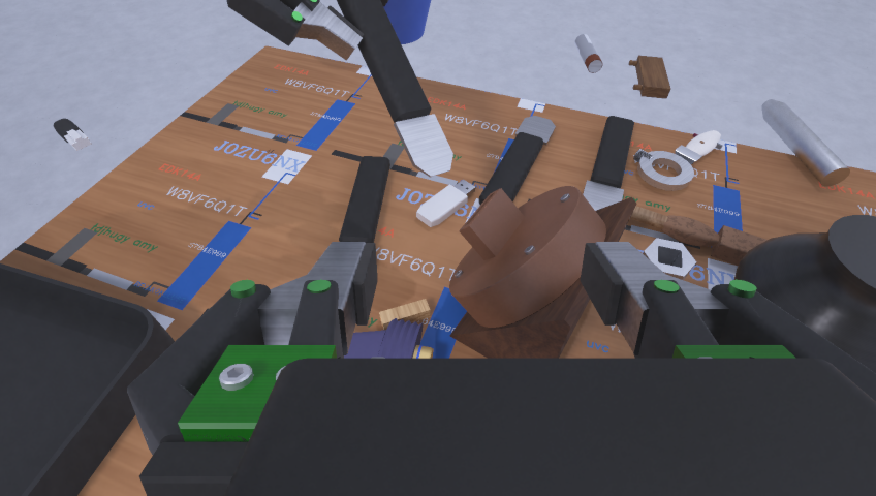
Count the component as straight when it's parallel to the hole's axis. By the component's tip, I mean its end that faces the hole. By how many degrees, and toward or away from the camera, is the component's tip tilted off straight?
16 degrees, toward the camera.

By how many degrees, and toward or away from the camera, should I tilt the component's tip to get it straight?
16 degrees, away from the camera.

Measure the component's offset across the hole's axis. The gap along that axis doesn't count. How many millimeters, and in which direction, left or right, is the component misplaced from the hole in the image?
4.0 mm, left

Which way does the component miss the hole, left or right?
left

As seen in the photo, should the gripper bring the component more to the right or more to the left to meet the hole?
It should bring it more to the right.

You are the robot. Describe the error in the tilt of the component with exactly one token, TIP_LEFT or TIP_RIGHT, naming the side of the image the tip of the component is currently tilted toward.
TIP_LEFT
